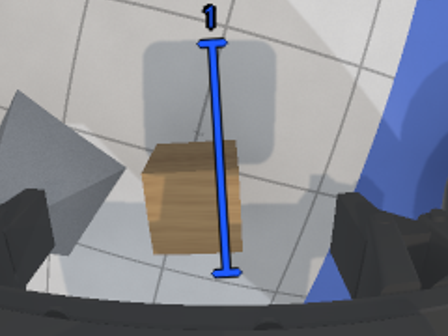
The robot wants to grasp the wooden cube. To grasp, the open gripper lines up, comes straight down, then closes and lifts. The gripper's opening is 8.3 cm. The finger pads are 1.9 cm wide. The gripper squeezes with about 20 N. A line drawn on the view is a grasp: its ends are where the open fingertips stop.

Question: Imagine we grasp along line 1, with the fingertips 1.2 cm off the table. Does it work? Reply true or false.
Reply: true
